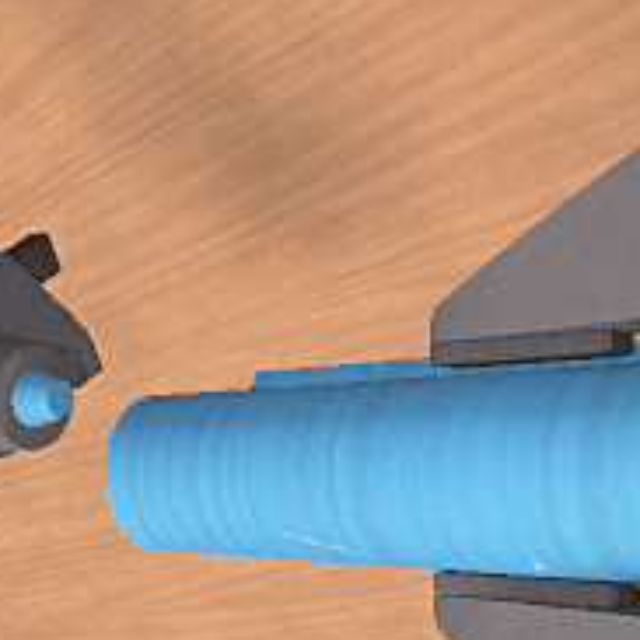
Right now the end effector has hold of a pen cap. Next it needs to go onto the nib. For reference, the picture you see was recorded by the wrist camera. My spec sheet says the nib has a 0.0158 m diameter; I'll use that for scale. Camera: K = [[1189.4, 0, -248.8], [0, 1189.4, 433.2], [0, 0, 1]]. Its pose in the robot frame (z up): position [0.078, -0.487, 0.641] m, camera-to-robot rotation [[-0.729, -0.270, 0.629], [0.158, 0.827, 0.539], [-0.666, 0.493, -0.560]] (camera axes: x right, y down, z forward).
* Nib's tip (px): [61, 399]
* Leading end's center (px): [156, 472]
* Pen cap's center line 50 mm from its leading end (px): [627, 472]
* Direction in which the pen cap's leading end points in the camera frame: [-0.53, 0.03, 0.85]
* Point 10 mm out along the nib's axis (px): [118, 401]
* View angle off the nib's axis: 44°
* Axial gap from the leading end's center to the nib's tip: 14.1 mm
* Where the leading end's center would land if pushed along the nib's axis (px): [73, 463]
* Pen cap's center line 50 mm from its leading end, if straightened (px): [613, 522]
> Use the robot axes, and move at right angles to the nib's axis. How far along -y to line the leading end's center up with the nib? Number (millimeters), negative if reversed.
8.3
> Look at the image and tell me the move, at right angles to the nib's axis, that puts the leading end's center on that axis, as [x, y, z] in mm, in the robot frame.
[2.7, -8.3, -1.9]
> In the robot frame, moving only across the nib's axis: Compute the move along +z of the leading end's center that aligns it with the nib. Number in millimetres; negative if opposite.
-1.9
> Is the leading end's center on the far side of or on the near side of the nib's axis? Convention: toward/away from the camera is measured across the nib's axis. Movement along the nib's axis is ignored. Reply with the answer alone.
Far side
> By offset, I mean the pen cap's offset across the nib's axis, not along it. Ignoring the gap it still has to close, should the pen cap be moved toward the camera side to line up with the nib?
Yes
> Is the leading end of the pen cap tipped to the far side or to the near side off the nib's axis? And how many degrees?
Near side, 2°
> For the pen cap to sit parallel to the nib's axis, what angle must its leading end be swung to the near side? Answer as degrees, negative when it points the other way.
-2
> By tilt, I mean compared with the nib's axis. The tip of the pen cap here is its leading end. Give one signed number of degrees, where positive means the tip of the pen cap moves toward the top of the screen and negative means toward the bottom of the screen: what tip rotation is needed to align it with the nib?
5
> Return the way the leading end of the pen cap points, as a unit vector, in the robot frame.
[0.91, 0.40, -0.11]
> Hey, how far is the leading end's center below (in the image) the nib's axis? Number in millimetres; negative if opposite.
8.4
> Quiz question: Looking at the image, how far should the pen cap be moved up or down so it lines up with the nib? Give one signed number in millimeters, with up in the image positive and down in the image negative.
+8.4 mm
